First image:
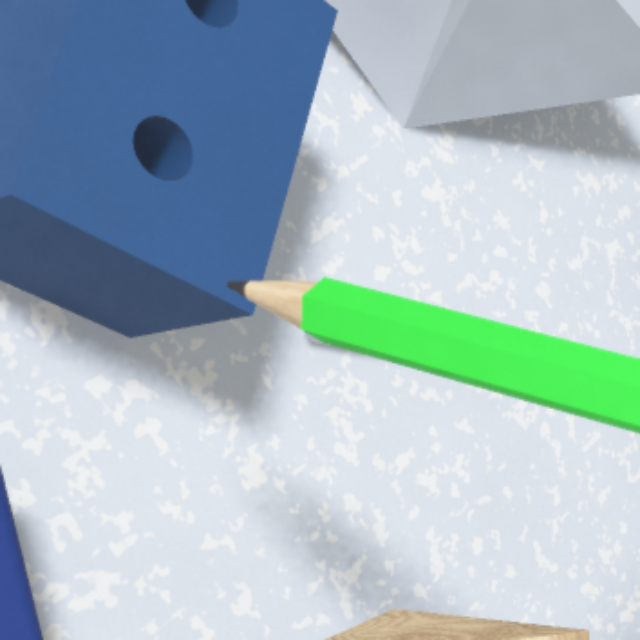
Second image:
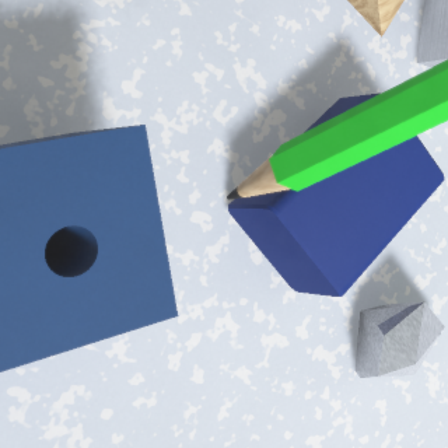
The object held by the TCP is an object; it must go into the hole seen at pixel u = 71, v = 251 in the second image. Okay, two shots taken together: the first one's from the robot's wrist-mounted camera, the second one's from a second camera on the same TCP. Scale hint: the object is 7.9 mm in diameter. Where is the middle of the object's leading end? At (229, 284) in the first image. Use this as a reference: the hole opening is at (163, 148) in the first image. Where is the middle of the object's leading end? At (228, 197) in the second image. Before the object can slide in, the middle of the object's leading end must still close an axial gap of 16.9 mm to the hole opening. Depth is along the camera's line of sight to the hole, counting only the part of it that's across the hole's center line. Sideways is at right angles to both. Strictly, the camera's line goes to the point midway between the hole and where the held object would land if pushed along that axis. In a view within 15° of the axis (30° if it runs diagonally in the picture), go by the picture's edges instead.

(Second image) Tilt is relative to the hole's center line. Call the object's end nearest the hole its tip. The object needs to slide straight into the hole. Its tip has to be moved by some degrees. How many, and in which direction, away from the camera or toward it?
8 degrees, away from the camera.

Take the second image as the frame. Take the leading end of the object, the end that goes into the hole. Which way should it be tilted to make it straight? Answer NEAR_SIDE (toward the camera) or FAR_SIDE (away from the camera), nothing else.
FAR_SIDE

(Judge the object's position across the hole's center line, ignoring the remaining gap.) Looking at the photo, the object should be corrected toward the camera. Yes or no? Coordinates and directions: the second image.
Yes

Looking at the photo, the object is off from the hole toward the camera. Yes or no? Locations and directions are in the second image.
No

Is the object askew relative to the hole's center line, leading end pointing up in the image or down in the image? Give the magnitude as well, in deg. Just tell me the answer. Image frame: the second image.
Down, 18°

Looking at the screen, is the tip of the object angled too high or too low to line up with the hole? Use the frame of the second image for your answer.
Too low
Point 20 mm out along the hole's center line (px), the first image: (253, 118)
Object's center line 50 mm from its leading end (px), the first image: (561, 375)
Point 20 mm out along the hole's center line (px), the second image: (122, 256)
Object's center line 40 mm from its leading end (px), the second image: (397, 114)
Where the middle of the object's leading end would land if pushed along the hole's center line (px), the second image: (182, 197)
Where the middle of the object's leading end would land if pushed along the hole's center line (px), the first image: (154, 300)

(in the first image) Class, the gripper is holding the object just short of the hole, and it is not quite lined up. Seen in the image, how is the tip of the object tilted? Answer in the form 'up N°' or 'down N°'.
up 19°

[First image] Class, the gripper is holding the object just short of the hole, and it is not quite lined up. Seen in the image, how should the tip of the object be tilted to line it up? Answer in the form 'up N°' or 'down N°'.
down 19°

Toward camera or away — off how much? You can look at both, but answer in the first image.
9.6 mm toward the camera.

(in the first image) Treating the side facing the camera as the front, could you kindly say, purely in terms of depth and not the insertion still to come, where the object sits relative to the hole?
In front of it
